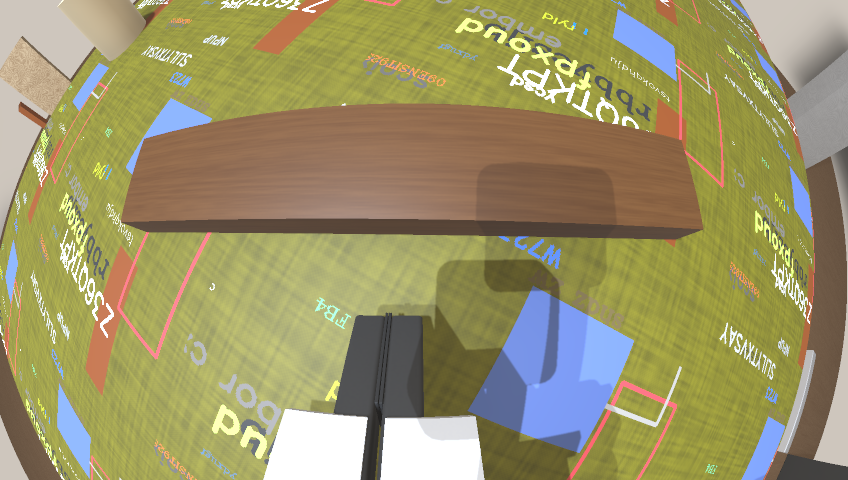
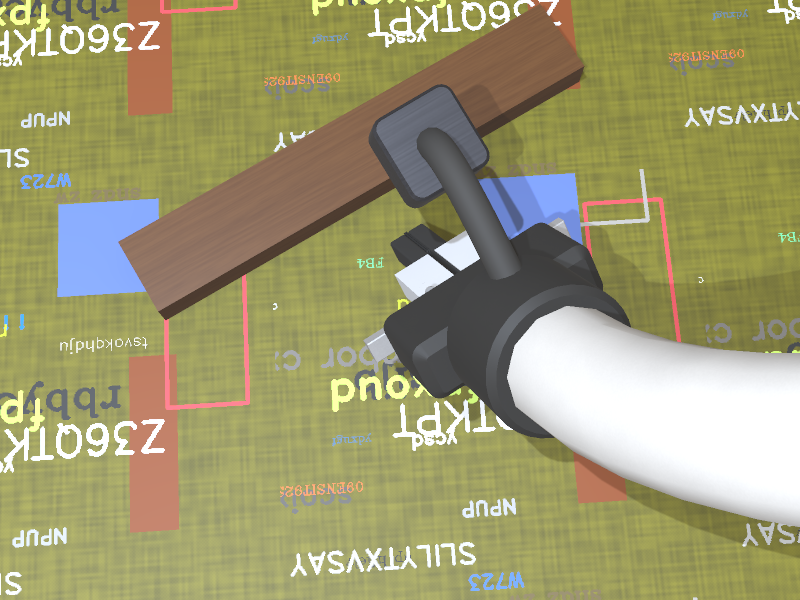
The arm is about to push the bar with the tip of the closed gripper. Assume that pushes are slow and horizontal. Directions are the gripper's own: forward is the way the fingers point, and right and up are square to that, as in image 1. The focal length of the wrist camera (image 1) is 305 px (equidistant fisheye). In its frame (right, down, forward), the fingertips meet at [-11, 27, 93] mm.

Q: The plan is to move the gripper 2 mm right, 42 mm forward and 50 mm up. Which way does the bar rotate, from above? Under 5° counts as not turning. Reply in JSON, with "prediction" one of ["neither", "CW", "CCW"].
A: {"prediction": "neither"}

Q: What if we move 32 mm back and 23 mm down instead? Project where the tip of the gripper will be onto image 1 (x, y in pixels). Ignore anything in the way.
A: [389, 451]

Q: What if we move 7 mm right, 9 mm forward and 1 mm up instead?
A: [413, 308]
